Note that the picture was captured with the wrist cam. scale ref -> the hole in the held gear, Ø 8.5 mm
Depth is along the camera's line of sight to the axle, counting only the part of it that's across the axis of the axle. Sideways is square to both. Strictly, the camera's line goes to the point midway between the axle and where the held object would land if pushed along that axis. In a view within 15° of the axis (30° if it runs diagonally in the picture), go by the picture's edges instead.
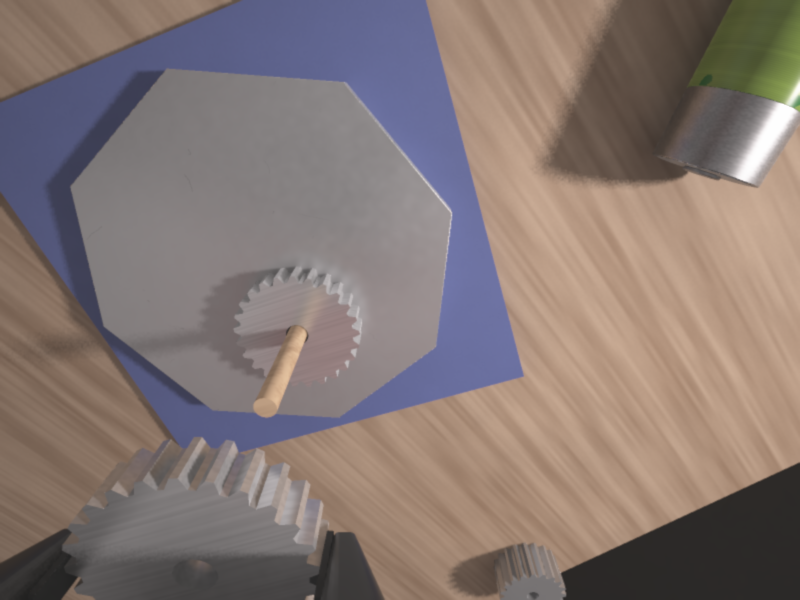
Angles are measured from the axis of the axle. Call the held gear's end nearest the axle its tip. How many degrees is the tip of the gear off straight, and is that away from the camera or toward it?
2°, away from the camera
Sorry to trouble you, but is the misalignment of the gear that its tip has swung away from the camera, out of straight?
Yes
